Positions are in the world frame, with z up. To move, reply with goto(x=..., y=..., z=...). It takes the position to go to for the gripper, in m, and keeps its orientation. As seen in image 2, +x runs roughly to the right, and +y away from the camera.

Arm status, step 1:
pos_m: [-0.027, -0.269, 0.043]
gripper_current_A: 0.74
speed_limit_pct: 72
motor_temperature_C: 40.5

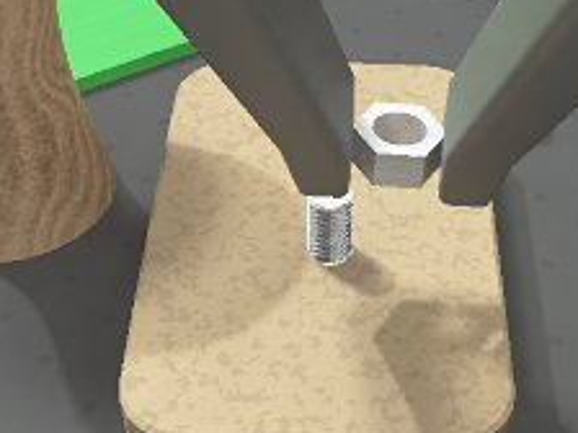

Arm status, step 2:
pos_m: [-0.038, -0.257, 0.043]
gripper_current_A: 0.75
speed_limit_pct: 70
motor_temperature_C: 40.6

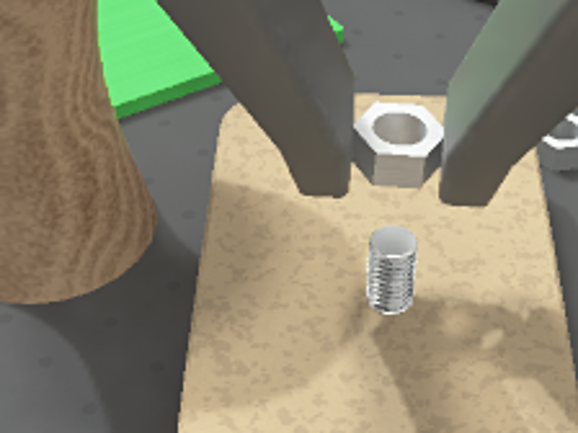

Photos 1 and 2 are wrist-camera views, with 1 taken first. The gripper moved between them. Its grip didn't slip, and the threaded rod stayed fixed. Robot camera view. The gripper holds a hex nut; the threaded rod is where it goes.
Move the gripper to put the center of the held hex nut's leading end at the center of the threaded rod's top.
goto(x=-0.038, y=-0.263, z=0.032)
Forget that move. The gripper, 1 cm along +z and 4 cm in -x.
goto(x=-0.078, y=-0.257, z=0.053)
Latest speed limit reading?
70%
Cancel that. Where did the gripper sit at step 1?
[-0.027, -0.269, 0.043]
